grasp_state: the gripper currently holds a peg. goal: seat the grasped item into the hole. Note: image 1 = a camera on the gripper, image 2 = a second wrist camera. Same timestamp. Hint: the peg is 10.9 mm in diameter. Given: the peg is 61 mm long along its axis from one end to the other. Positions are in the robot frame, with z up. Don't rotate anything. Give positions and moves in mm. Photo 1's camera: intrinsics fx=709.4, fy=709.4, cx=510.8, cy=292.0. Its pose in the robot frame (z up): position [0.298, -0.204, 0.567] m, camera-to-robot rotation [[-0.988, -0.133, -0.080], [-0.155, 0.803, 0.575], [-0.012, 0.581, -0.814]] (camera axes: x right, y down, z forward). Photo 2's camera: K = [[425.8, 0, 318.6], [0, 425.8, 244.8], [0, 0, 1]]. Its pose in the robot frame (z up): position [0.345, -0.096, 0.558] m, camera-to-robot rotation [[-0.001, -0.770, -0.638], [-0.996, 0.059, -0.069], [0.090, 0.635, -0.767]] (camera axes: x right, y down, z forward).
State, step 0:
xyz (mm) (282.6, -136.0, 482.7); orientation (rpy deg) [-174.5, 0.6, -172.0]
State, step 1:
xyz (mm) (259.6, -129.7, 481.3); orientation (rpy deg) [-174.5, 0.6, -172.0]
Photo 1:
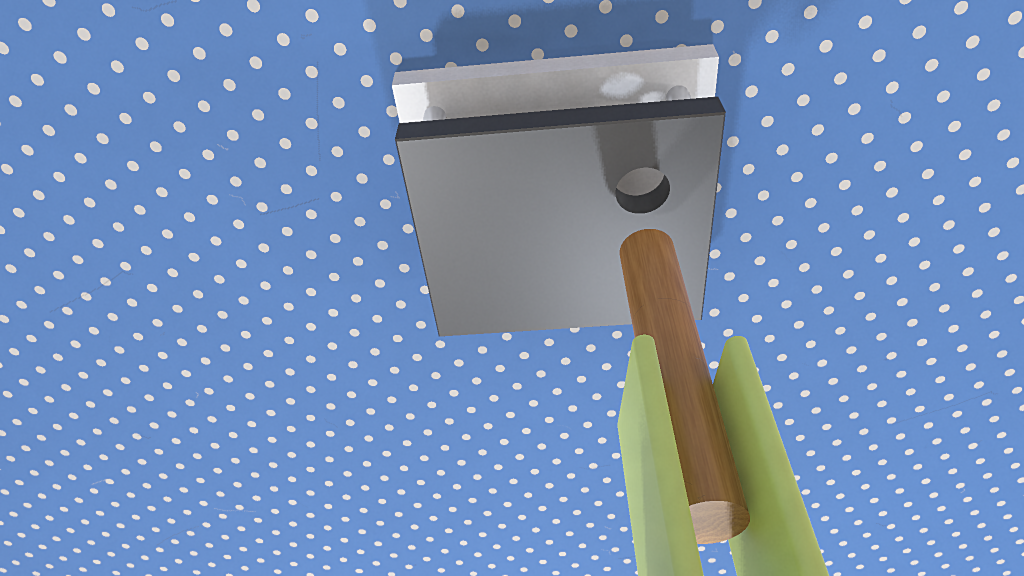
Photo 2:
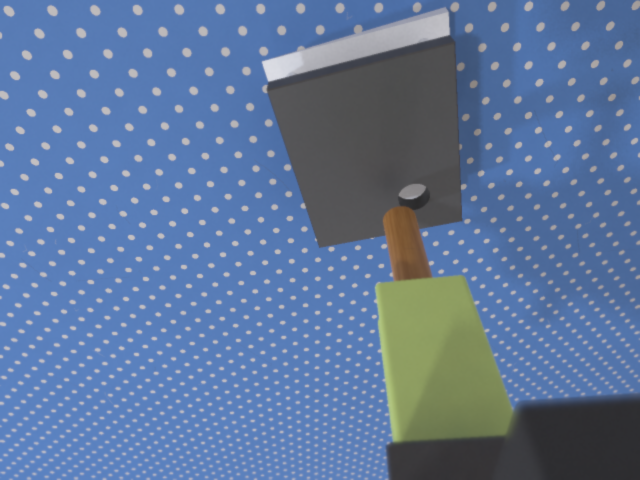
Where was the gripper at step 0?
(282.6, -136.0, 482.7)

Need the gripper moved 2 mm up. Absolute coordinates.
(259.6, -129.7, 483.3)
